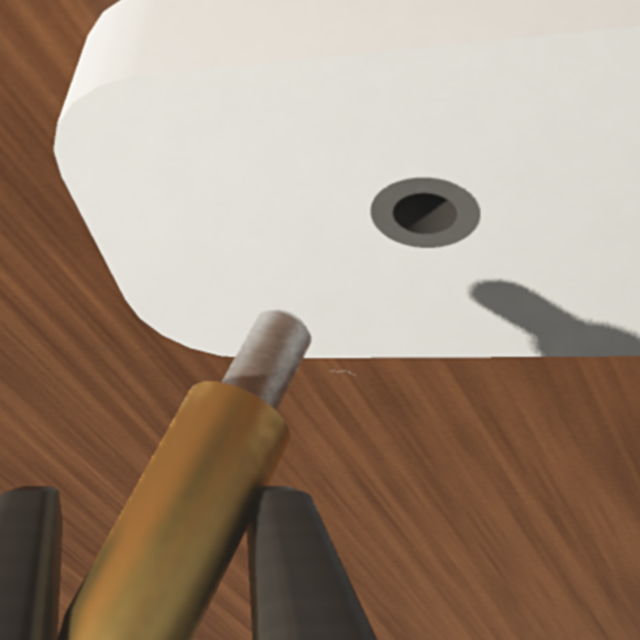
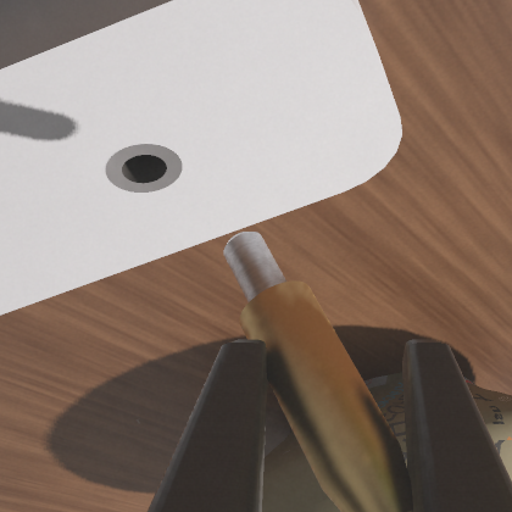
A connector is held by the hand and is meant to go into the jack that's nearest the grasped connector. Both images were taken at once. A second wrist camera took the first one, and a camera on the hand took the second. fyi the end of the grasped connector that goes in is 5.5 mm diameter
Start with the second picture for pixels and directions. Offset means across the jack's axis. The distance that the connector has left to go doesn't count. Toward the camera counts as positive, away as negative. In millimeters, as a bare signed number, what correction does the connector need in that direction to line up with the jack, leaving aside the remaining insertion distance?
-1.3
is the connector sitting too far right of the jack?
yes
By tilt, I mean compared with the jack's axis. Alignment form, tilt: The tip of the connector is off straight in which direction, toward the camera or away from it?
The tip is off straight by 2° away from the camera.
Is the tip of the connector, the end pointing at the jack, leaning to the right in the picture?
No
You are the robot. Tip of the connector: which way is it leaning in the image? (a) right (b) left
b
